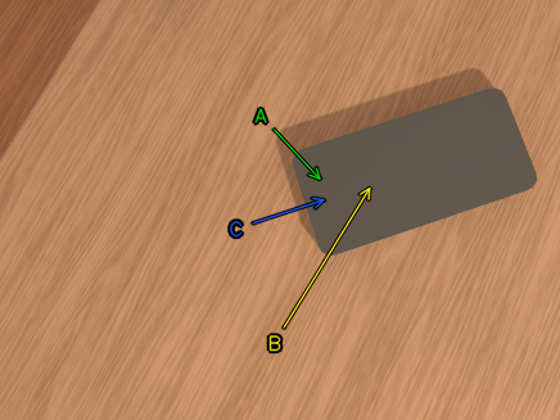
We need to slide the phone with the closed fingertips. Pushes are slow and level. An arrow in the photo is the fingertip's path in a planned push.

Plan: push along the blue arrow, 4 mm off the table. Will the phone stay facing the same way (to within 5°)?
Yes.
